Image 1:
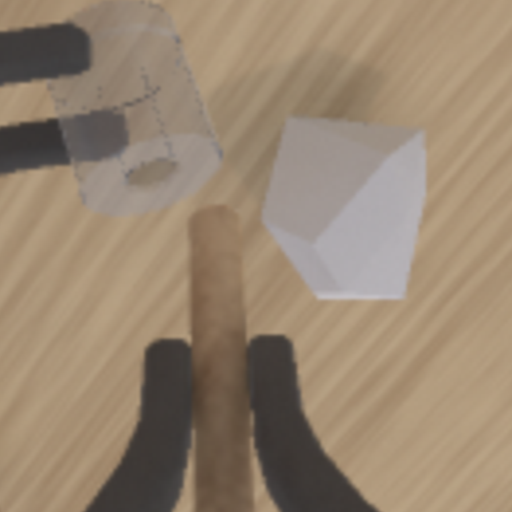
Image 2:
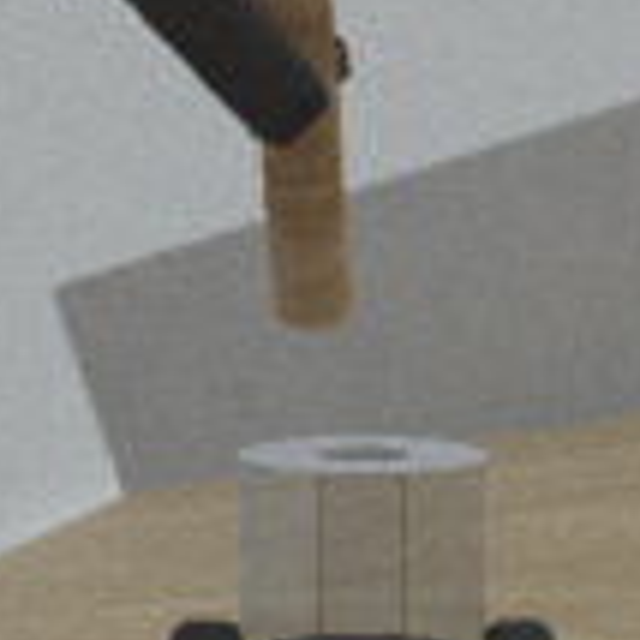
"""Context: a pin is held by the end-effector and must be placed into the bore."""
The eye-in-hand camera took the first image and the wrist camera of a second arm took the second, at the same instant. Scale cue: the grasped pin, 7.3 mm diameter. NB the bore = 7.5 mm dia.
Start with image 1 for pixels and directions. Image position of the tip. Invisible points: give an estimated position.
(214, 212)
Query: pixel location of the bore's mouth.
(152, 176)
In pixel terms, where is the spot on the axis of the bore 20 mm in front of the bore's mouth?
(194, 299)
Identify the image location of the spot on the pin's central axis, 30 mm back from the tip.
(221, 429)
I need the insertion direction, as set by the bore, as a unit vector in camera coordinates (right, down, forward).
[-0.33, -0.78, 0.53]
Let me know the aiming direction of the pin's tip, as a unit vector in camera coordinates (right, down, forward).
[-0.05, -0.81, 0.58]
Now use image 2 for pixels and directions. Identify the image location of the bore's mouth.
(363, 453)
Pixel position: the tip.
(313, 320)
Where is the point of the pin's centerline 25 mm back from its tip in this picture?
(294, 48)
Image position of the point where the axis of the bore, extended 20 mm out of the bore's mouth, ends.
(363, 222)
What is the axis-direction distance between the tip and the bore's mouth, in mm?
11 mm
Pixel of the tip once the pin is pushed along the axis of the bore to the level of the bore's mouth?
(313, 442)
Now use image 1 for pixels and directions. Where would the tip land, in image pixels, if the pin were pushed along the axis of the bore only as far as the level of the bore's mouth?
(190, 146)
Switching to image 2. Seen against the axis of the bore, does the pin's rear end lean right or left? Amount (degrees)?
Left, 4 degrees
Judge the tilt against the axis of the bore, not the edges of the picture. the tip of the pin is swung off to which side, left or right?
right
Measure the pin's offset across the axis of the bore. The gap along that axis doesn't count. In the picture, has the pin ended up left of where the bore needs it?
Yes
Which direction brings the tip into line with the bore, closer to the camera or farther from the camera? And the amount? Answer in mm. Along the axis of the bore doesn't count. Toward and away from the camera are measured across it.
Closer, 7 mm
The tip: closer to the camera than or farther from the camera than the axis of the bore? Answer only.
Farther
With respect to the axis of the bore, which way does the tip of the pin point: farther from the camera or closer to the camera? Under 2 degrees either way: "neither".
Farther
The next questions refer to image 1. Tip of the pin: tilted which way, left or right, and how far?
16° to the right
